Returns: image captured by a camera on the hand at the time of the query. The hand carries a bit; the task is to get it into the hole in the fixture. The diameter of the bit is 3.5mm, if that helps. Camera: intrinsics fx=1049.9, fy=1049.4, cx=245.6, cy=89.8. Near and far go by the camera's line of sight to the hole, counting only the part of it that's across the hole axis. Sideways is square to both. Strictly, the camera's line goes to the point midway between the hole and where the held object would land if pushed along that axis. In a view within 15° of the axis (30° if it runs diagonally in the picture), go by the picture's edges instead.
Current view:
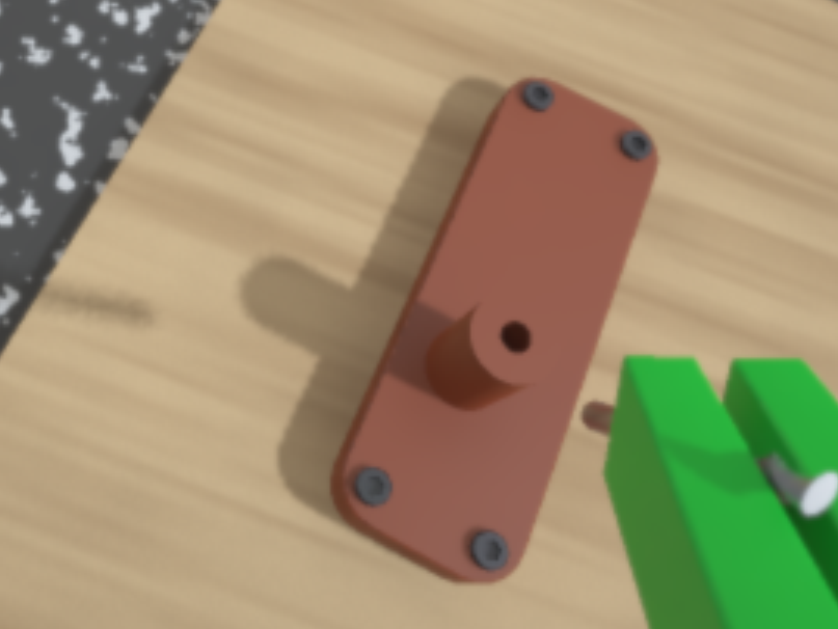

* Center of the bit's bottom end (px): [595, 415]
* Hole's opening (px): [516, 337]
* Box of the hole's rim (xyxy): [500, 320, 531, 353]
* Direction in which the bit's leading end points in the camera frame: [0.03, 0.20, 0.98]
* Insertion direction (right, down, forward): [-0.12, 0.43, 0.90]
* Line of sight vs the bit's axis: 17 degrees
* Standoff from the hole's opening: 25 mm
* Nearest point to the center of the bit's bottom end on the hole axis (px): [586, 293]
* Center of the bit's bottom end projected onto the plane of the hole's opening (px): [520, 442]
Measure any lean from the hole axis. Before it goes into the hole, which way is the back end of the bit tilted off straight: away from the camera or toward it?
The back end is tilted 13° toward the camera.
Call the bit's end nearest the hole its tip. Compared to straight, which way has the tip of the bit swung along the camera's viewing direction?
Away from the camera
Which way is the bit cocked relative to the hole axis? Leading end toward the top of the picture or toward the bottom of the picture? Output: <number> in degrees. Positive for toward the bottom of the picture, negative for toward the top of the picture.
-9
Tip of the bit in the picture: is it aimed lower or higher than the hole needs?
higher
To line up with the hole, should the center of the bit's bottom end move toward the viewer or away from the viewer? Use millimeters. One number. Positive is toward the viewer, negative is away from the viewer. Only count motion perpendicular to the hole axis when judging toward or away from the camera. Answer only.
-7
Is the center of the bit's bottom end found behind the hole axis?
No
